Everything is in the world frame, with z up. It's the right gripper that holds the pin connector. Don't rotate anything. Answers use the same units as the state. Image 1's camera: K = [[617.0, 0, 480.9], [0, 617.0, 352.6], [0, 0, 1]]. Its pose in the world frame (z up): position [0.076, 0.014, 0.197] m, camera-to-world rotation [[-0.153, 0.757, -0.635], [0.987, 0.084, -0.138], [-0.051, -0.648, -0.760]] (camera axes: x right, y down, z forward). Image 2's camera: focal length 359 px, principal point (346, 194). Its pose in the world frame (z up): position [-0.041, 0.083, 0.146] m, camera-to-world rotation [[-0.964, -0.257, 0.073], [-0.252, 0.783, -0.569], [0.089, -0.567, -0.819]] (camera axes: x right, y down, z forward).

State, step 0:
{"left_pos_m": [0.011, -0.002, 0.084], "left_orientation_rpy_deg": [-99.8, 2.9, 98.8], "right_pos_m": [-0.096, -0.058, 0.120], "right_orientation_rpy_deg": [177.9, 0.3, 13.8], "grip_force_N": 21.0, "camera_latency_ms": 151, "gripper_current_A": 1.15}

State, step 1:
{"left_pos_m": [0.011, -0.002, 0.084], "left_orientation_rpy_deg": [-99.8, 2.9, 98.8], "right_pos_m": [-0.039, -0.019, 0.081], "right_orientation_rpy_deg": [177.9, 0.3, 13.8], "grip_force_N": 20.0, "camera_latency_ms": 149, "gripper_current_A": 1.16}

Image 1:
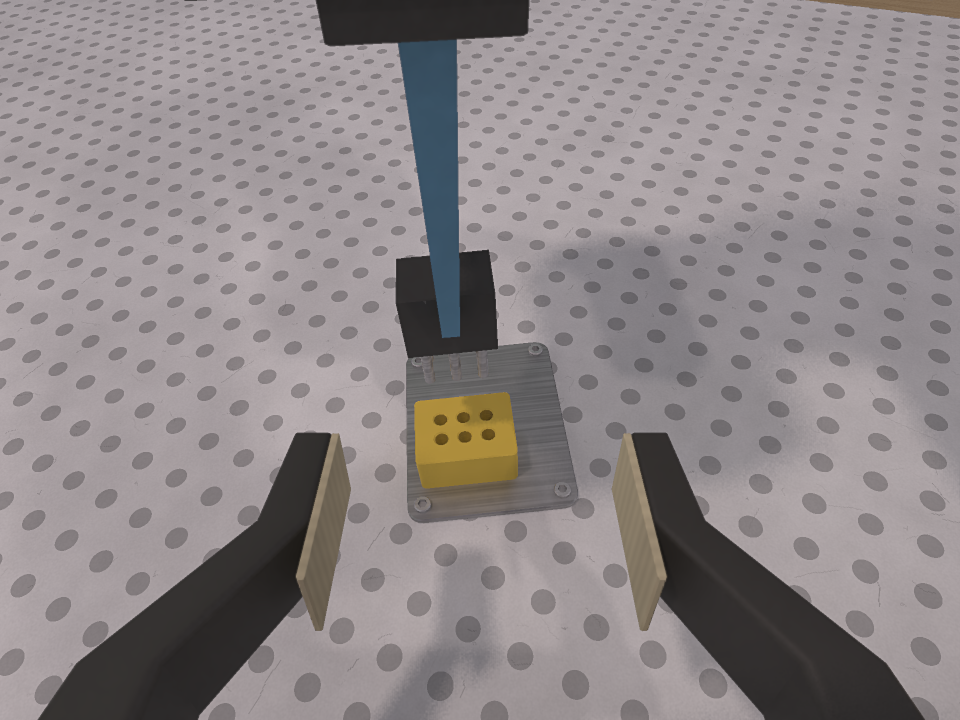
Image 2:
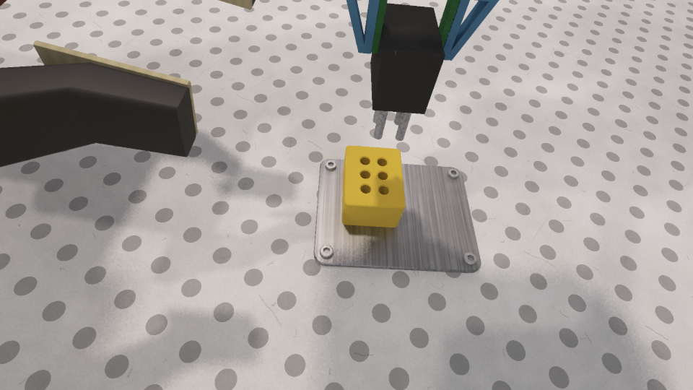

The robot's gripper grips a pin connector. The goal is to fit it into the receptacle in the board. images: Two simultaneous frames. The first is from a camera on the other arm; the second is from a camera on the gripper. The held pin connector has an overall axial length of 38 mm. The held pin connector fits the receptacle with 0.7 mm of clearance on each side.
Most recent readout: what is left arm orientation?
[-99.8, 2.9, 98.8]

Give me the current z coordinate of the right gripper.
0.081 m
